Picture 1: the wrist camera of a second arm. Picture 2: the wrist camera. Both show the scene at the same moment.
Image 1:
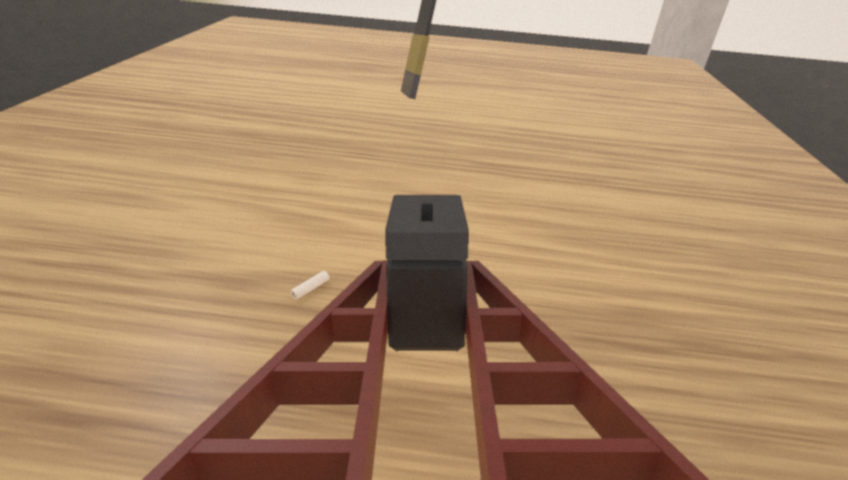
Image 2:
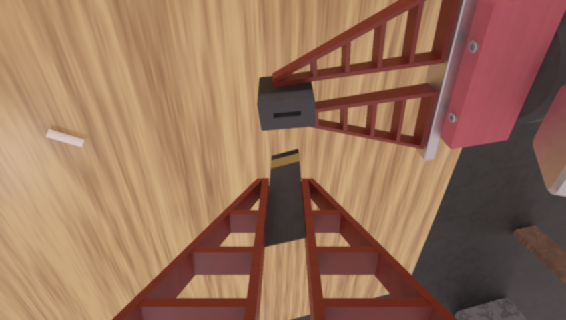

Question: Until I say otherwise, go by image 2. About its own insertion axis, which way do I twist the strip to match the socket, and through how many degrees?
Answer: Clockwise, through 11 degrees.
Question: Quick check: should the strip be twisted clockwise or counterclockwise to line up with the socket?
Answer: clockwise
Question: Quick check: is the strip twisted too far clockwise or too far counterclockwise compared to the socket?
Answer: counterclockwise
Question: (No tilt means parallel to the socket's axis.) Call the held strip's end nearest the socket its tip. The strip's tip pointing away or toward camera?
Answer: away
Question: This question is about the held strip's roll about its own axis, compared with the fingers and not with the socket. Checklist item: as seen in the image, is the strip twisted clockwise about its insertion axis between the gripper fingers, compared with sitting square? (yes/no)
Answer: No
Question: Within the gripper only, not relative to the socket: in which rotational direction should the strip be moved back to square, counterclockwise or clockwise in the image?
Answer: Clockwise
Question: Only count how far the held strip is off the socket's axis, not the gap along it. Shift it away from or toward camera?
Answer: Toward
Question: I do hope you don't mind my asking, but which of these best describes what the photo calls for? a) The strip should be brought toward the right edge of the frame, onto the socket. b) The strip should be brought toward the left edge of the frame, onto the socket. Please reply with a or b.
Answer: a
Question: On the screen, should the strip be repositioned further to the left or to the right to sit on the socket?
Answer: It should be repositioned further to the right.
